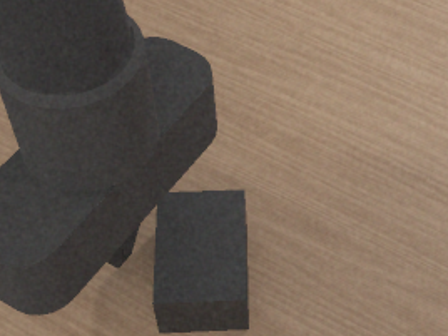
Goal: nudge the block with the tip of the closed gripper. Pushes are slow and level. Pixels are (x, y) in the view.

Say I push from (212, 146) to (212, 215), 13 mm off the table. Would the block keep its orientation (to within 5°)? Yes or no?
Yes
